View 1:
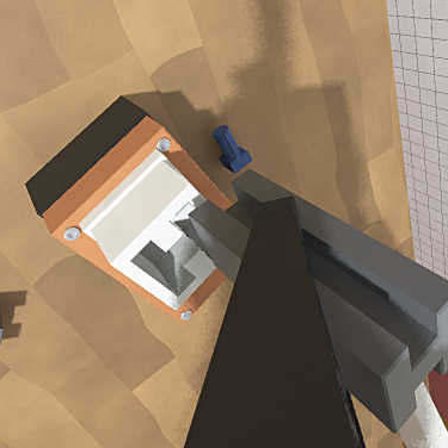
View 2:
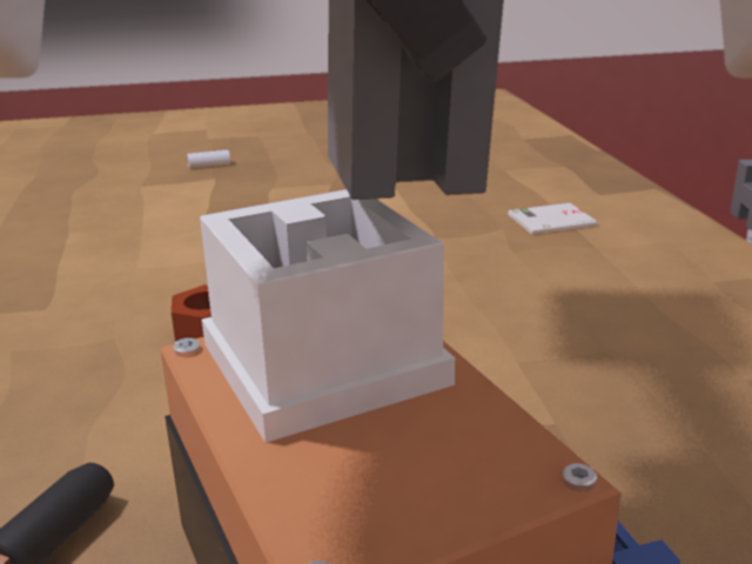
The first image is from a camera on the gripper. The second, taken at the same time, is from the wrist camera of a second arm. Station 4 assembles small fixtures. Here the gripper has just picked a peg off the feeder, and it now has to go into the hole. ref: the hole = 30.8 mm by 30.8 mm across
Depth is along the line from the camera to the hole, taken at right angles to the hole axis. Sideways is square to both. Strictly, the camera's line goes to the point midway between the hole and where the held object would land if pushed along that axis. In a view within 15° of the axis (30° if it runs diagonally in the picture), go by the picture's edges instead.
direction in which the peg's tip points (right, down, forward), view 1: [-0.59, -0.32, 0.74]
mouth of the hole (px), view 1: [183, 250]
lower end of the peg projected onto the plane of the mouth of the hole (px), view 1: [220, 208]
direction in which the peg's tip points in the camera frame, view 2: [-0.03, 0.90, 0.43]
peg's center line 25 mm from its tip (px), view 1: [271, 247]
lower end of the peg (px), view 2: [402, 175]
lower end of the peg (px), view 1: [231, 217]
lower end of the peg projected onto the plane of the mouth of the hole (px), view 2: [402, 209]
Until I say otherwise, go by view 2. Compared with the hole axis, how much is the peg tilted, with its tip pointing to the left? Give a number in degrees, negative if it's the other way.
3
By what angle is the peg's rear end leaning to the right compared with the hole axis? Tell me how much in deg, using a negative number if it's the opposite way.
3
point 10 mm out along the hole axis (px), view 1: [194, 263]
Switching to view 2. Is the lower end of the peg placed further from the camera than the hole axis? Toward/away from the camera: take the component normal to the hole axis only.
yes
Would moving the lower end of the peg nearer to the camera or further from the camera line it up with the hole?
nearer
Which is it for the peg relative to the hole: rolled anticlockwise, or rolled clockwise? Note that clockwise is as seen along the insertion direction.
clockwise
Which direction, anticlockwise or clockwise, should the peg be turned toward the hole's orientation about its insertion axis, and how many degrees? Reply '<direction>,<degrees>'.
anticlockwise,14
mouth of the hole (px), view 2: [316, 228]
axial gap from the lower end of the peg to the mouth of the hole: 8.3 mm
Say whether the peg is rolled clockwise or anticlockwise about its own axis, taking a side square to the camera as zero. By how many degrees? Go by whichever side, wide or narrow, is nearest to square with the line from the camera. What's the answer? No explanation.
15° anticlockwise
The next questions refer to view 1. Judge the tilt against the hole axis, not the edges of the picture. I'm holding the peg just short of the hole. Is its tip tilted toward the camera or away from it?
Toward the camera.
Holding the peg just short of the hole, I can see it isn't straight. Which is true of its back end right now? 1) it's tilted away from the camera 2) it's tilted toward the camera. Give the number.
1
